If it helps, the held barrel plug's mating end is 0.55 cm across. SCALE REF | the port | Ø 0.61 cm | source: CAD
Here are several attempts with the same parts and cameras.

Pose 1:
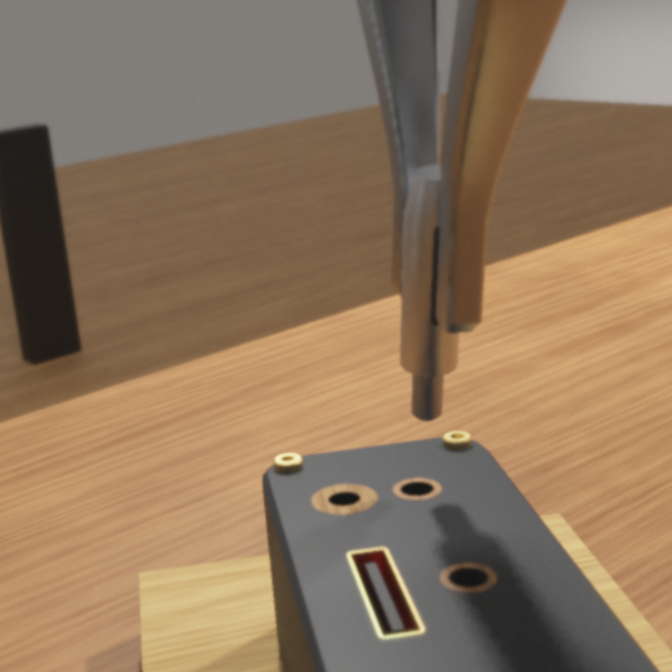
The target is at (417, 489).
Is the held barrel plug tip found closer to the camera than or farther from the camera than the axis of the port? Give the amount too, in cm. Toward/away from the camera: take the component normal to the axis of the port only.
Farther, 0.4 cm
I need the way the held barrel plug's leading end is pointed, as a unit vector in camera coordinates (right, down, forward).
[0.03, 0.86, 0.51]
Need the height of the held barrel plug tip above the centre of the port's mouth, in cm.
1.2 cm

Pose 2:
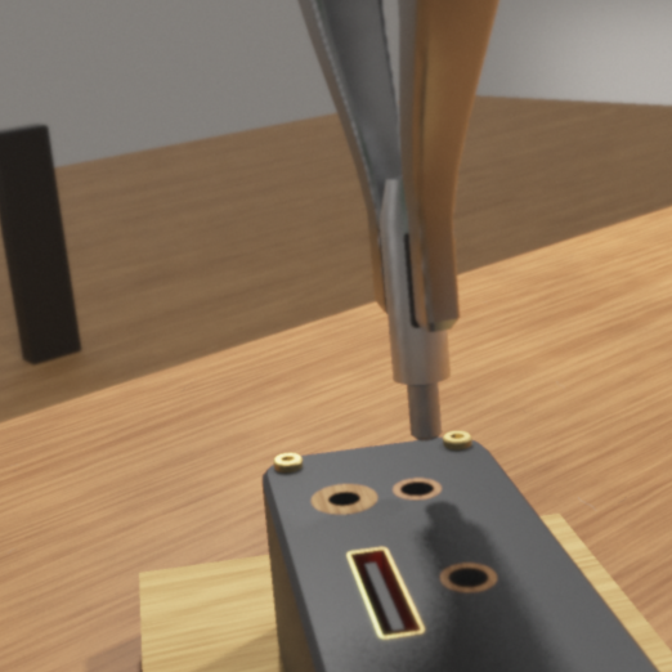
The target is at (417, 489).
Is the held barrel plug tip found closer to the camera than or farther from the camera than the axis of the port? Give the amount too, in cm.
Farther, 0.1 cm
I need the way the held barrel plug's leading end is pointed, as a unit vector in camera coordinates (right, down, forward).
[0.11, 0.97, 0.24]
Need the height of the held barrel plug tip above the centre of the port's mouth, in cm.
0.9 cm

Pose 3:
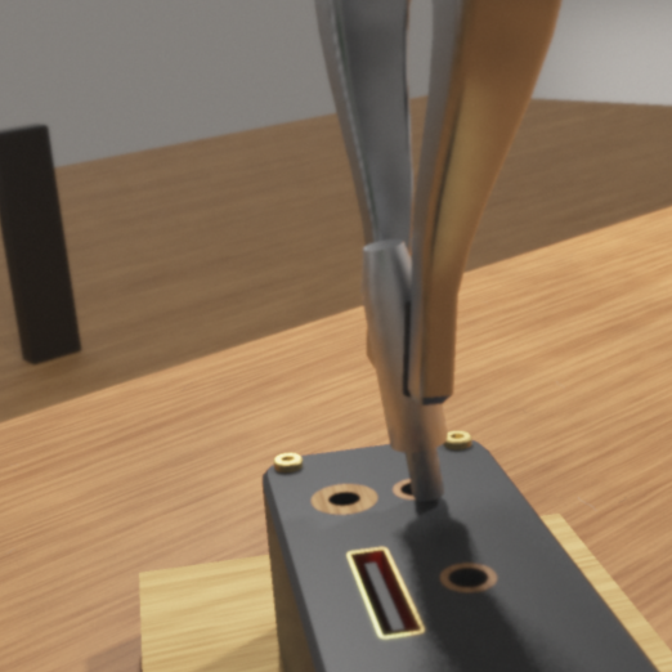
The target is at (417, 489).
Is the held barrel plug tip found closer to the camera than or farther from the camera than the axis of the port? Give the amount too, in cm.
Closer, 0.4 cm
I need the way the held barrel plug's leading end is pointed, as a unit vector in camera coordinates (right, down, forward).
[0.20, 0.93, 0.30]
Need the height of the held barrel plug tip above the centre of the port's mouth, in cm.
0.0 cm

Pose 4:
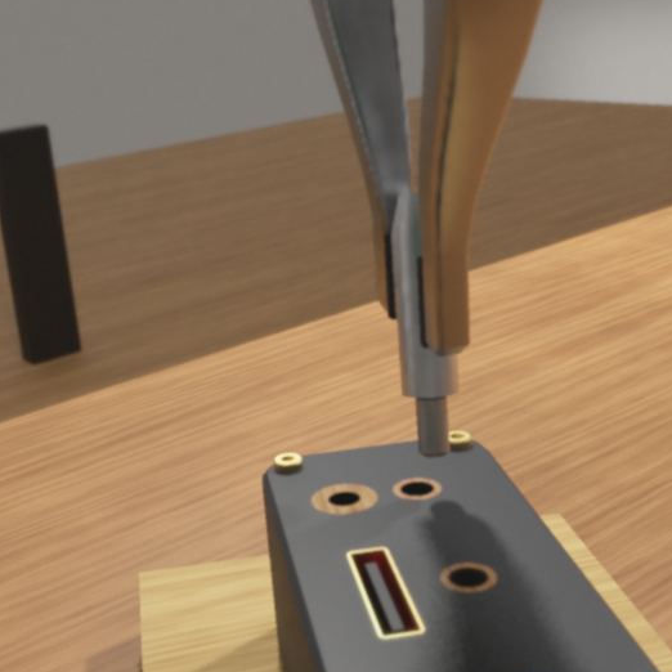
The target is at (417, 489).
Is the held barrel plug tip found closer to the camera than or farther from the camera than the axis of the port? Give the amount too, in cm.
Closer, 0.1 cm
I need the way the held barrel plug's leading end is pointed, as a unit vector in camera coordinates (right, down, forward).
[0.08, 0.99, 0.13]
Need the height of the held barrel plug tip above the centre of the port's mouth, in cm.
0.7 cm

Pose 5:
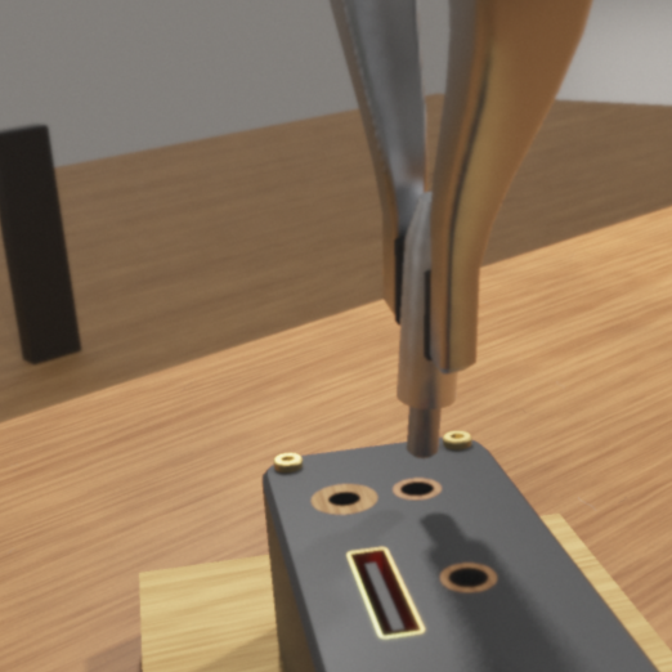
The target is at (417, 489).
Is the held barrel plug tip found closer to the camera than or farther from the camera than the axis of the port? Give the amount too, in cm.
Closer, 0.3 cm
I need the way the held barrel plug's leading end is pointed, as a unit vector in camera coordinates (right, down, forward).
[-0.01, 0.91, 0.42]
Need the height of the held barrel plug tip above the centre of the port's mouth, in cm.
0.8 cm

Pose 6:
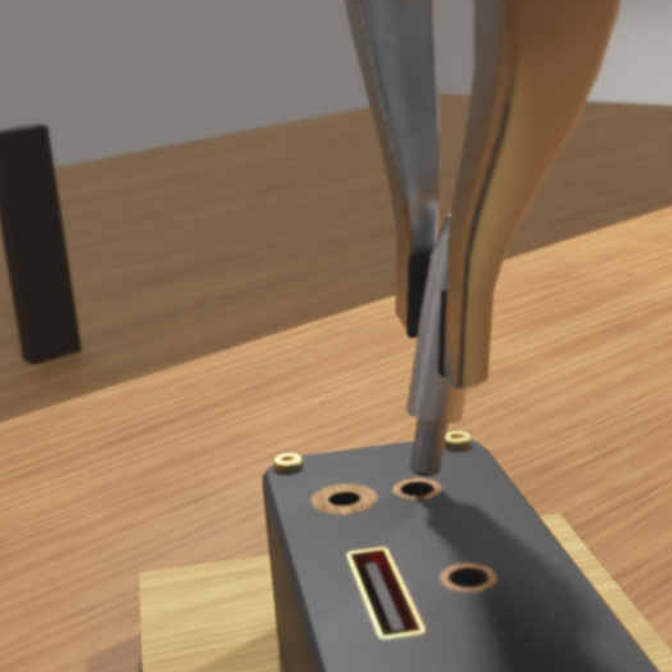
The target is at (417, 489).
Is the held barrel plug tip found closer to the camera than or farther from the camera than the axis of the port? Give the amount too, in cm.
Farther, 0.1 cm
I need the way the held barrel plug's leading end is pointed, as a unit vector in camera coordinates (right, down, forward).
[-0.12, 0.96, 0.26]
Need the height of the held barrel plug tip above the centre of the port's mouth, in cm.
0.3 cm

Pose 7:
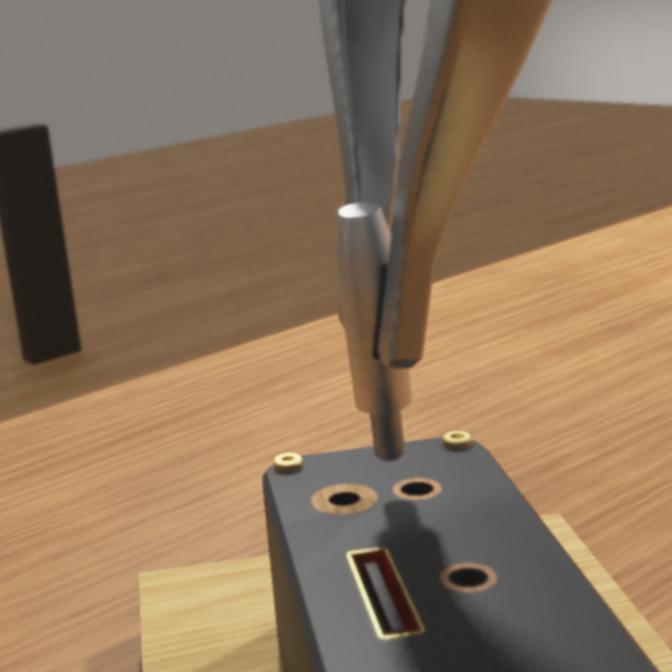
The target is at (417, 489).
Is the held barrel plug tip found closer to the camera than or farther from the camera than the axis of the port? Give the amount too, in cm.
Farther, 0.1 cm
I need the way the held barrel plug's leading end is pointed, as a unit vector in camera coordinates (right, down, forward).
[0.15, 0.90, 0.42]
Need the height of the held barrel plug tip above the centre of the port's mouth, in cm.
0.6 cm

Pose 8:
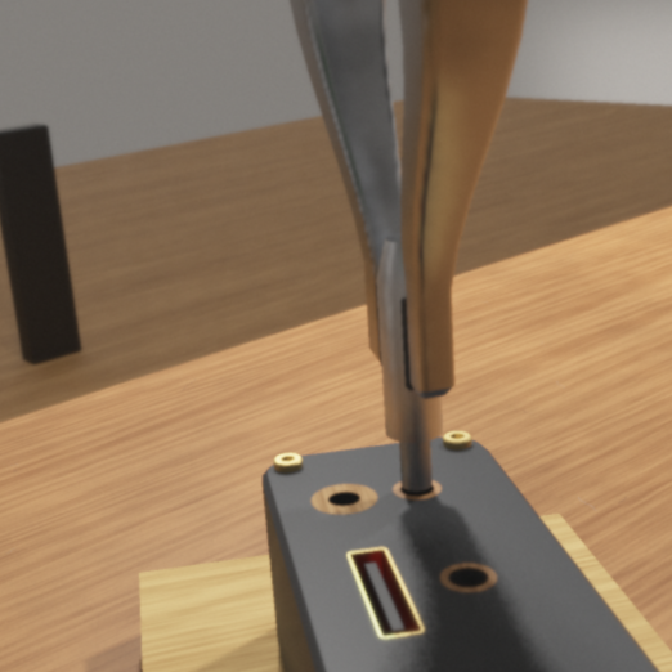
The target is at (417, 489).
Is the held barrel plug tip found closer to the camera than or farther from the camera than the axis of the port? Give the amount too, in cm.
0.0 cm
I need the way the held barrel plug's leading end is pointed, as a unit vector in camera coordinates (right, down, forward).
[0.09, 0.94, 0.33]
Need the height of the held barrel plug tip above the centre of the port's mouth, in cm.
0.0 cm
